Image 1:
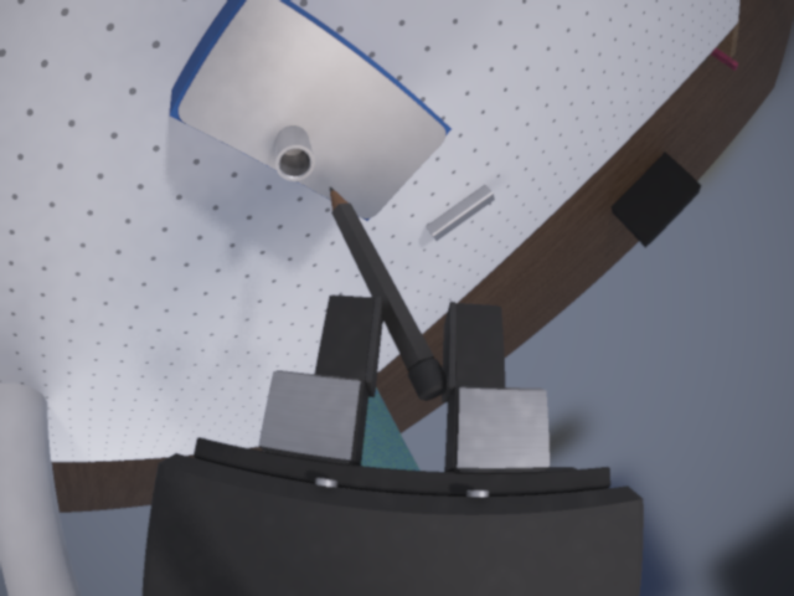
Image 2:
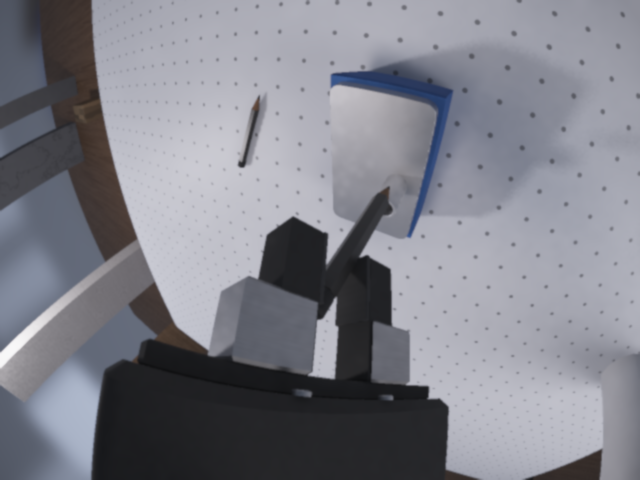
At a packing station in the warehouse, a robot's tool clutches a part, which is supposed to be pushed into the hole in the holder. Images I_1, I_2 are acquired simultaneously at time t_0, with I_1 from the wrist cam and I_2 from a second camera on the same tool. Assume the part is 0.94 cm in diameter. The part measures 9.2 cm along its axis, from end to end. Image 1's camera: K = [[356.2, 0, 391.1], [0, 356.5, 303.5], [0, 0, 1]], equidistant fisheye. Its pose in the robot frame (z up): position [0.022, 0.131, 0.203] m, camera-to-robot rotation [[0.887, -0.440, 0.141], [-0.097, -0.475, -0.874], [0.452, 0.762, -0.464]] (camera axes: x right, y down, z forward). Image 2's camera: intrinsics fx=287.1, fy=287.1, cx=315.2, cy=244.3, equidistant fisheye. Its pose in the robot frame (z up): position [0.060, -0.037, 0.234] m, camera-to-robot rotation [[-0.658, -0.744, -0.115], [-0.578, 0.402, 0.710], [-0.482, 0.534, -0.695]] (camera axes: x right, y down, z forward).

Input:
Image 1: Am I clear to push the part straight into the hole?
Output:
Not yet. Tilt the part's tail end 7 degrees to the left and 10 degrees nearer to the camera, pivoting on its leading end. Shift the part 11.2 mm to the left and 14.4 mm nearer to the camera. Then guide it straight in.

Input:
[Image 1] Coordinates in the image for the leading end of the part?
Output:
(330,187)

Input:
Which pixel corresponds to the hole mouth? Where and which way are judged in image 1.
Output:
(295,163)

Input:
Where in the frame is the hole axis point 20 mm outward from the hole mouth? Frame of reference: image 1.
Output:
(298,186)

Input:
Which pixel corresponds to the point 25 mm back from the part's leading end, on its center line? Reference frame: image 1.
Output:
(350,226)

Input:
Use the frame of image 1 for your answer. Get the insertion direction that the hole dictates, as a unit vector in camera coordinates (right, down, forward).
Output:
[-0.28, -0.71, 0.65]

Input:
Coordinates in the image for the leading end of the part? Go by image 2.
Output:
(389,186)

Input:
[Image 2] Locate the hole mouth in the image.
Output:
(383,208)

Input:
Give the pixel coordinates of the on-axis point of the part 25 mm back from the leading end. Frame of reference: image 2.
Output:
(375,208)

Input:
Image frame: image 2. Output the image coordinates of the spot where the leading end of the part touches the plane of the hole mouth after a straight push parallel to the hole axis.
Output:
(389,186)

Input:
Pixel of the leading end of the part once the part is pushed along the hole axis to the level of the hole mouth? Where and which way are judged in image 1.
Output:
(330,187)
